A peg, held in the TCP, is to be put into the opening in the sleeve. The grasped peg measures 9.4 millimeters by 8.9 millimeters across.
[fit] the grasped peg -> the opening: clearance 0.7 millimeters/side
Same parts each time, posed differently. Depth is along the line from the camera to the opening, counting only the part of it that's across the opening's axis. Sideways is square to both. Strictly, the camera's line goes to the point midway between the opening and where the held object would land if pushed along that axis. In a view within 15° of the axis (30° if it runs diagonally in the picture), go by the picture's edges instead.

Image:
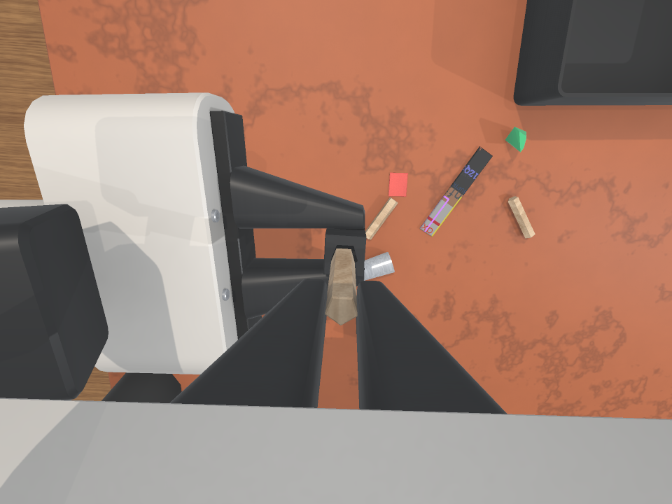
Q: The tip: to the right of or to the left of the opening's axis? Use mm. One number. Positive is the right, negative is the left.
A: -0.5

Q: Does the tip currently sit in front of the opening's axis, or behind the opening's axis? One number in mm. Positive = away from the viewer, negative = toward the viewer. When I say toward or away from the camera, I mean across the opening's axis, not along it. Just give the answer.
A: -0.2

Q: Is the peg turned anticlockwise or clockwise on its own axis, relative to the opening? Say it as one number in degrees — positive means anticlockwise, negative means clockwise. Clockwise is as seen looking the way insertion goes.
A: 0
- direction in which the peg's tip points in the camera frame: [0.01, -0.32, 0.95]

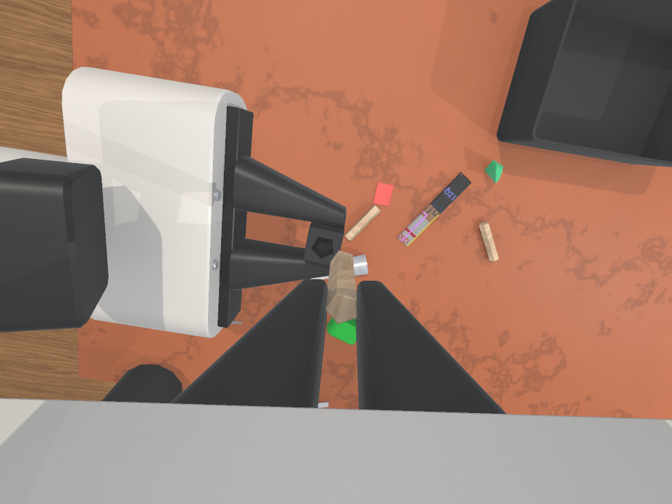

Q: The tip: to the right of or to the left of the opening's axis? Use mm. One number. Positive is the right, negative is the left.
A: 9.3

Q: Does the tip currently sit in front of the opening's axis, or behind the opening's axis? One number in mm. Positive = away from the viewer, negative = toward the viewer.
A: -3.3

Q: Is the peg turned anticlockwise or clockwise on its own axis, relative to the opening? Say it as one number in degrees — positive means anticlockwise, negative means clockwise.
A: -4
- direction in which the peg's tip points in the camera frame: [0.00, -0.28, 0.96]

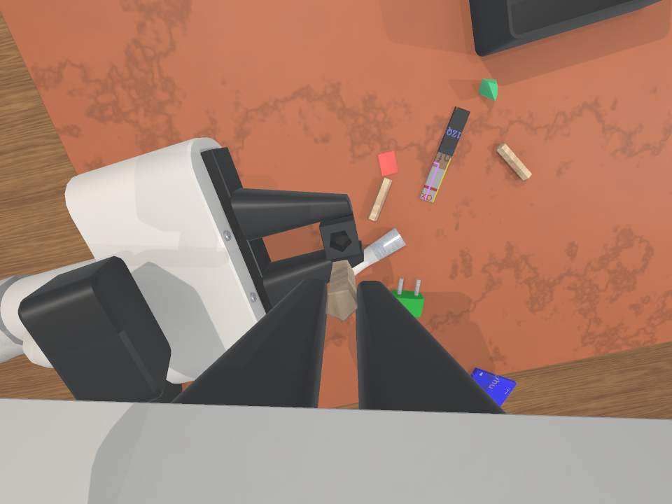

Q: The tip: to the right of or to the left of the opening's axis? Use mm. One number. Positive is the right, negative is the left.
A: 1.2

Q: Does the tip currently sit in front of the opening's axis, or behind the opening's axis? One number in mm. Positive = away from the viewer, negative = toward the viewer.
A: 3.6

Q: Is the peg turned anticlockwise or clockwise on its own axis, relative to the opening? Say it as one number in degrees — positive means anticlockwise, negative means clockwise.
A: -1
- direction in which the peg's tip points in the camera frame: [0.00, -0.17, 0.98]

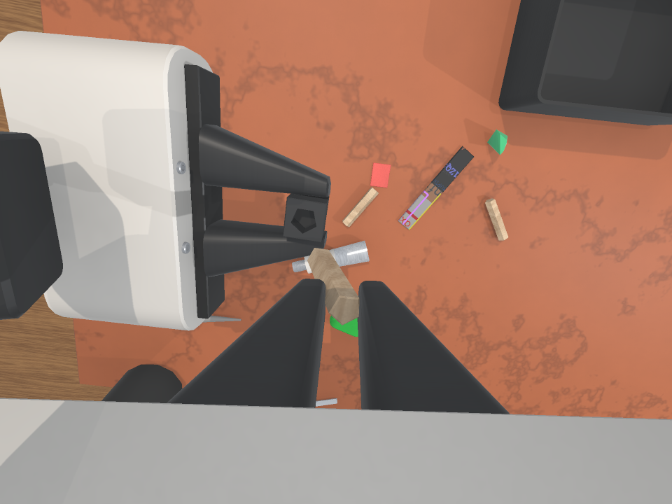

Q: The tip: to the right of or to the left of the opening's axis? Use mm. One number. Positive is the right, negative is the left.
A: 11.3

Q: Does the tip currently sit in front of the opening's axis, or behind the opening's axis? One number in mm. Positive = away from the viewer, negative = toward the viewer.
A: 8.6

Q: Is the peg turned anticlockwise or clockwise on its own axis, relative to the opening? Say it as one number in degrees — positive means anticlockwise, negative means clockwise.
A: -4
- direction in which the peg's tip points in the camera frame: [-0.24, -0.32, 0.92]

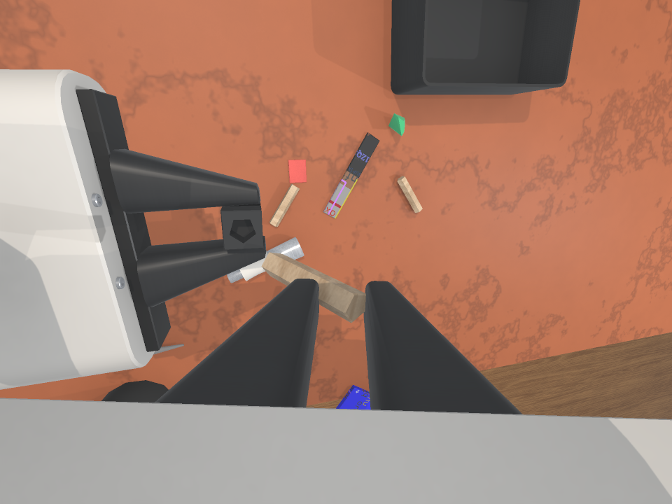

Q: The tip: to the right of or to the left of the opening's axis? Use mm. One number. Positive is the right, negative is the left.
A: 10.8

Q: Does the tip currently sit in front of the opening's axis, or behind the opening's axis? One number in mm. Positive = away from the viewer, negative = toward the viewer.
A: 6.3

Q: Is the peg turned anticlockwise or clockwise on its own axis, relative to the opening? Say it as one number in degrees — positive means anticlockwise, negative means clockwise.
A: -18
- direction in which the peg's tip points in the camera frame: [-0.69, -0.27, 0.68]

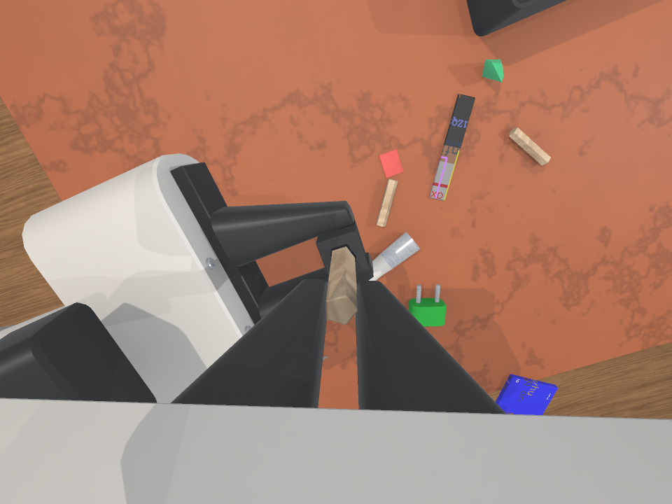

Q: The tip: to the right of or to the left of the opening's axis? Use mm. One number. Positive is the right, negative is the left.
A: 0.0

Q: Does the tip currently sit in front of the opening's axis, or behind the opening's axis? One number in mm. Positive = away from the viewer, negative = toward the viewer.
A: 0.0

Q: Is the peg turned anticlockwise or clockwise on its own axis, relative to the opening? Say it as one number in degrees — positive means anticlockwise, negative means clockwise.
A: 0
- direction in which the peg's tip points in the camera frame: [0.01, -0.33, 0.95]

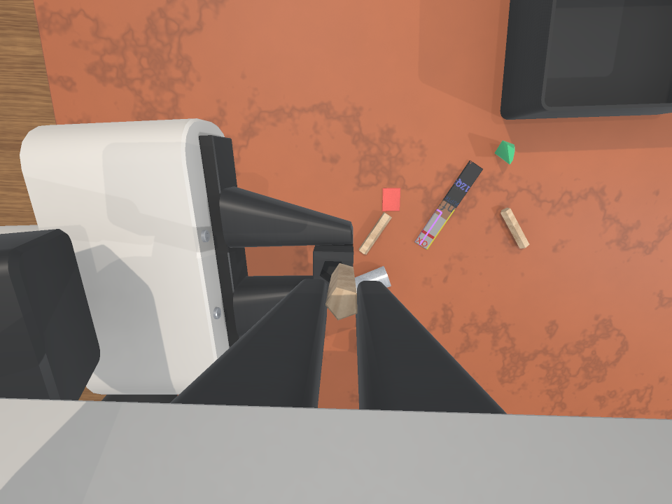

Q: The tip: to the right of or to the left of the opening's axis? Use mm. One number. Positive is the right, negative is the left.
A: 4.5

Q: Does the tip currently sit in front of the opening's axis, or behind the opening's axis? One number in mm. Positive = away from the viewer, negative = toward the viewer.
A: -0.4

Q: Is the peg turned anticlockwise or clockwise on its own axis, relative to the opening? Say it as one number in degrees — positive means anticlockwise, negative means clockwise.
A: -14
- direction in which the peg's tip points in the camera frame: [0.01, -0.13, 0.99]

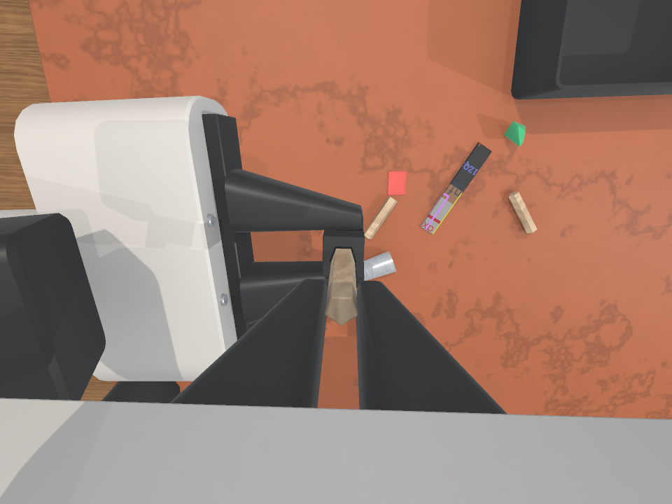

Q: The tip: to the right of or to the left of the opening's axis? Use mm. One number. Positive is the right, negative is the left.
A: 0.0

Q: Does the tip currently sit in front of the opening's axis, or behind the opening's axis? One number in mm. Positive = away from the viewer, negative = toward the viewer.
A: 0.0

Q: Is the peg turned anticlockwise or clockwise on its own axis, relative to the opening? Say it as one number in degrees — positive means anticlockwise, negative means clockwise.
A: 0
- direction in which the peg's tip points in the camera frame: [0.01, -0.32, 0.95]
